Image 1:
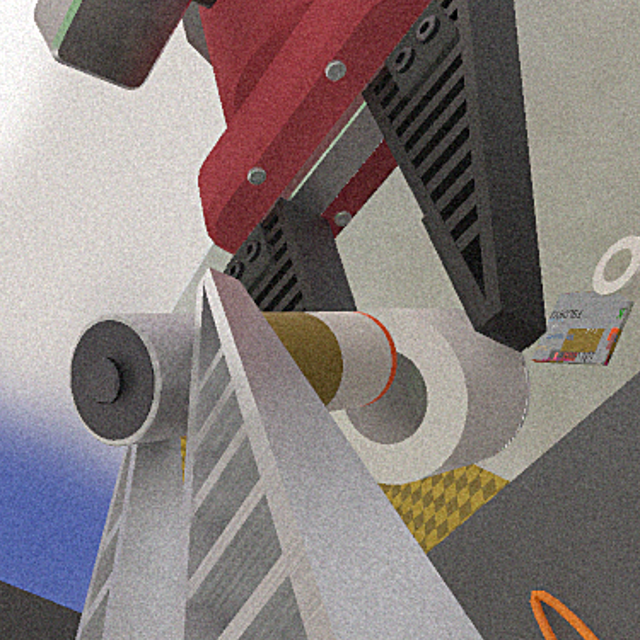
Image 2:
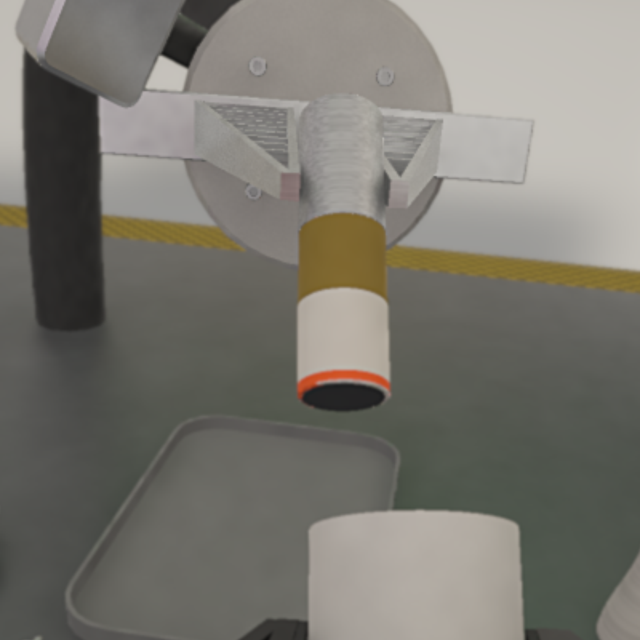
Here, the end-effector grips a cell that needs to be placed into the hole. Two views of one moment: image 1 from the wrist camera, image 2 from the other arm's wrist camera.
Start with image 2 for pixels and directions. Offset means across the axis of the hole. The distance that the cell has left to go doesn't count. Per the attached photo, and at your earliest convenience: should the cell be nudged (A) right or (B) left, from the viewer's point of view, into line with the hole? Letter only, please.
A
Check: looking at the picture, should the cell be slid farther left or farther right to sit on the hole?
Farther right
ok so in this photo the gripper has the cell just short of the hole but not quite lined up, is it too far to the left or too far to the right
too far to the left
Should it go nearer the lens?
No
